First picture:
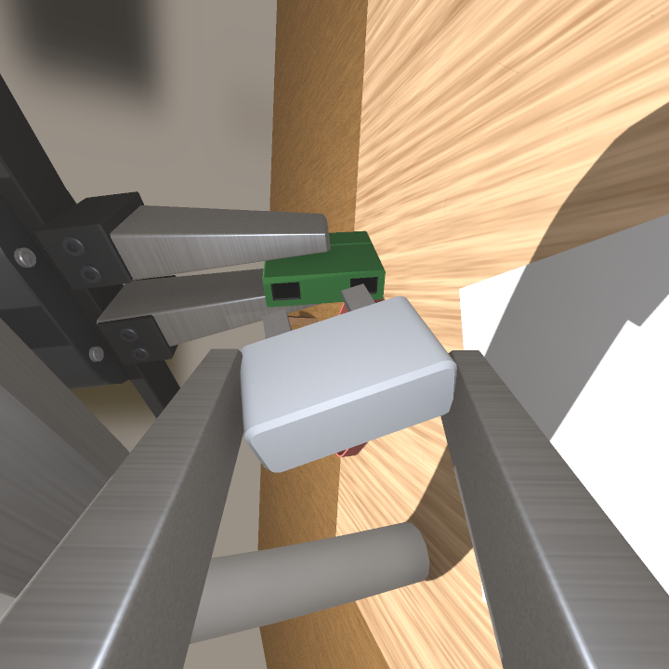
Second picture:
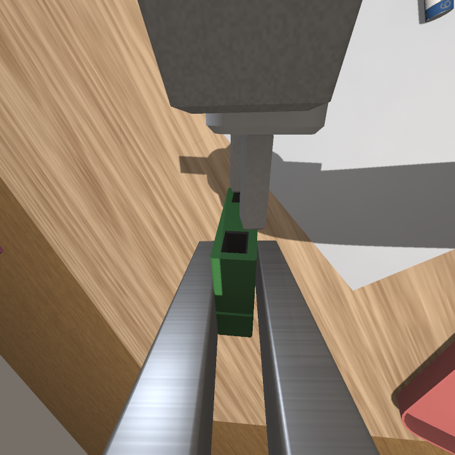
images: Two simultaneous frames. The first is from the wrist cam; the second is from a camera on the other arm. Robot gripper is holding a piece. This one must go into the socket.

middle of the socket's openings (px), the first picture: (325, 288)
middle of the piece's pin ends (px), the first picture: (314, 304)
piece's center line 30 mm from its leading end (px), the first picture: (344, 384)
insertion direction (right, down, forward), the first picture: [-0.12, -0.63, 0.77]
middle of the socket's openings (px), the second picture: (239, 215)
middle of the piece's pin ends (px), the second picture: (243, 203)
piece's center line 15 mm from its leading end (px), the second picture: (246, 134)
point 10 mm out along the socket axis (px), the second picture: (239, 179)
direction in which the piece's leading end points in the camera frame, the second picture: [-0.01, 0.89, 0.46]
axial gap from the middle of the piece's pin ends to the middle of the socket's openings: 5.6 mm
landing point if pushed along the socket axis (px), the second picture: (243, 223)
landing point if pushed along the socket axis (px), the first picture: (313, 293)
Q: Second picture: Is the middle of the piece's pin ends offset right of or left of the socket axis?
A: right
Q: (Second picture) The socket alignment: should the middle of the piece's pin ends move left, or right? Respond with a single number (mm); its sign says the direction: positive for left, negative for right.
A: 1.1
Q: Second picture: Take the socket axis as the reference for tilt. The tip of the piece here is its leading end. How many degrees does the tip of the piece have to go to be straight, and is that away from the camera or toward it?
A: 8.0°, away from the camera
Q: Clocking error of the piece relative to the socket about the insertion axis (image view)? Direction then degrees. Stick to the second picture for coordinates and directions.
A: CCW 11.2 deg
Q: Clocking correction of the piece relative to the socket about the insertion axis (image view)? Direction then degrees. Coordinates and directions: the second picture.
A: CW 11.2 deg
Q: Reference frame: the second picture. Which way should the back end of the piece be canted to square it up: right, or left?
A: It should be canted left.
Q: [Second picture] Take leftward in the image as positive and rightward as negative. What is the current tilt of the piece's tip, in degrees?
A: 1.5°
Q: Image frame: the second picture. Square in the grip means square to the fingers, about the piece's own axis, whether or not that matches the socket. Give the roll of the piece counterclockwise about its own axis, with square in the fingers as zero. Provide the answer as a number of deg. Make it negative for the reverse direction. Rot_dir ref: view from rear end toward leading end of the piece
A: 10.9
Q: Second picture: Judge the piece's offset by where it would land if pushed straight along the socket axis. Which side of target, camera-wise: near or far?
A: Near.
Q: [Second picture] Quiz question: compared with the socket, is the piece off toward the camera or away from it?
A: Toward it
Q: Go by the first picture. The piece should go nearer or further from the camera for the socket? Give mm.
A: Nearer, 1.0 mm.
